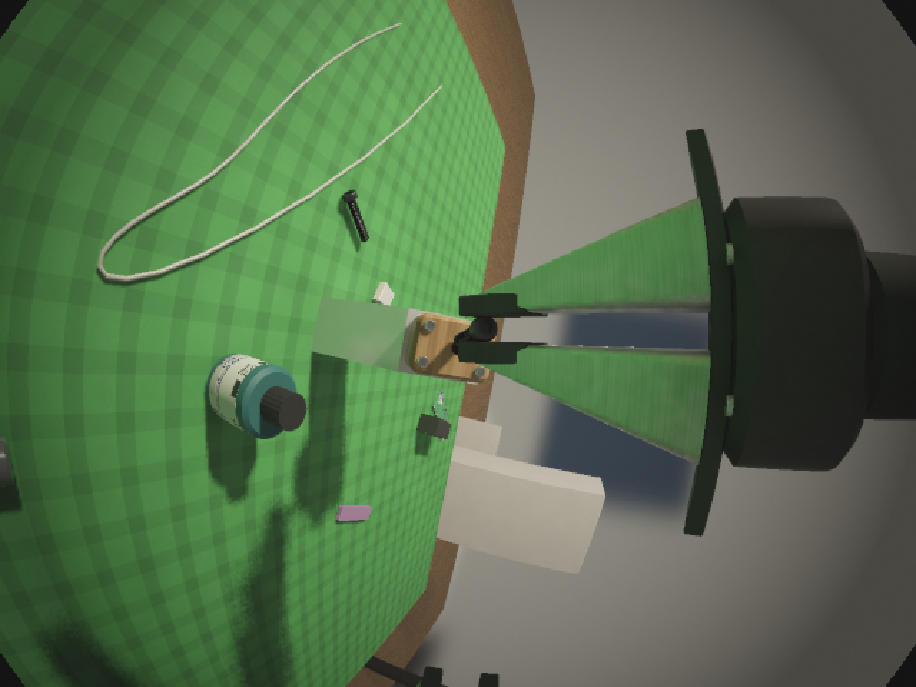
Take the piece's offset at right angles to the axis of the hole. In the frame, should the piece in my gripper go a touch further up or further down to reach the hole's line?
down
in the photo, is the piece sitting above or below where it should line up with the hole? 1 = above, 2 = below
1
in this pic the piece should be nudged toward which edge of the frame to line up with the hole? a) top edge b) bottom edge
b
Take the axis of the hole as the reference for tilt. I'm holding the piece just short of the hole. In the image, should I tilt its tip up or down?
Up
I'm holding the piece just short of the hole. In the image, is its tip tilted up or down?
Down
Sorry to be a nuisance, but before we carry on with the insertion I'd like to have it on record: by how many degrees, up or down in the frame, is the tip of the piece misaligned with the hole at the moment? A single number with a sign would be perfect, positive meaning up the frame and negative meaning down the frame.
-7°
